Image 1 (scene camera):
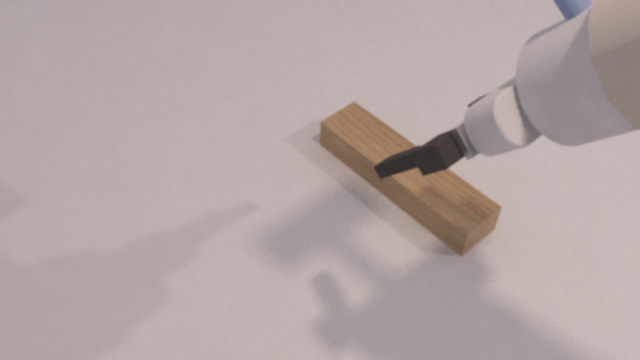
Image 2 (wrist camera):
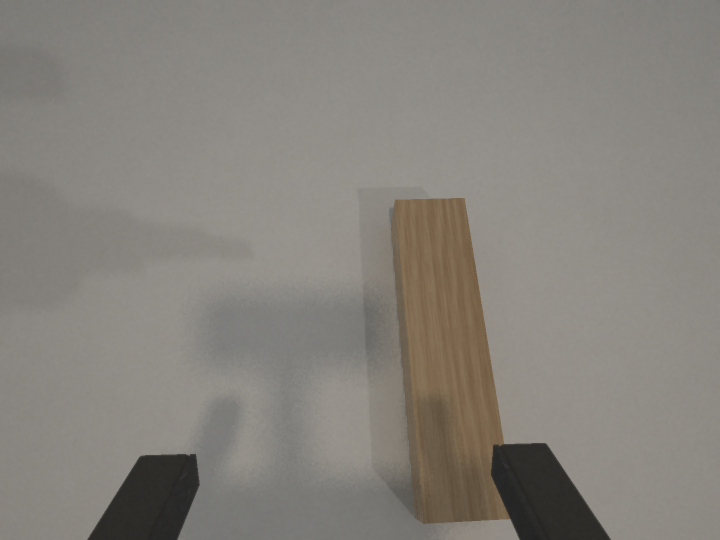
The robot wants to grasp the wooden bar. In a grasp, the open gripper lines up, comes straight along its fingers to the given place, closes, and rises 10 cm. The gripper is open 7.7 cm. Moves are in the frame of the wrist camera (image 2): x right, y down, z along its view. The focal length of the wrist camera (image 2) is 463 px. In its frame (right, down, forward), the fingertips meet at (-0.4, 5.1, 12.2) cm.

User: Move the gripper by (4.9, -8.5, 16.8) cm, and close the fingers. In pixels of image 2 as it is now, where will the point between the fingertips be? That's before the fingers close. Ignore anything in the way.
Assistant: (432, 215)

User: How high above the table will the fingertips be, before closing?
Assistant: 2.8 cm

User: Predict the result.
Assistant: It's held firmly, and lifts cleanly.

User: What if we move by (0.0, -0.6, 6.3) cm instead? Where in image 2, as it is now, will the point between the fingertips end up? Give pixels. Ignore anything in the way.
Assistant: (351, 381)

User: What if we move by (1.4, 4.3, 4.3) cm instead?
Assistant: (388, 535)

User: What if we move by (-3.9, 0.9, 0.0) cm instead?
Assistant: (198, 497)
